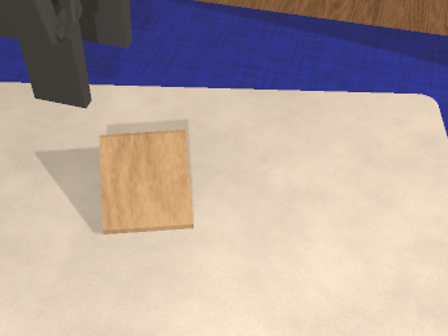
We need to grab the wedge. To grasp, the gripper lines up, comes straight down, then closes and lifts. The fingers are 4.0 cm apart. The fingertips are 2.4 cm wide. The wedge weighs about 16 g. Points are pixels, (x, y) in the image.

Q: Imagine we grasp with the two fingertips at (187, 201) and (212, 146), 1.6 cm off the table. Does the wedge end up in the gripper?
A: No
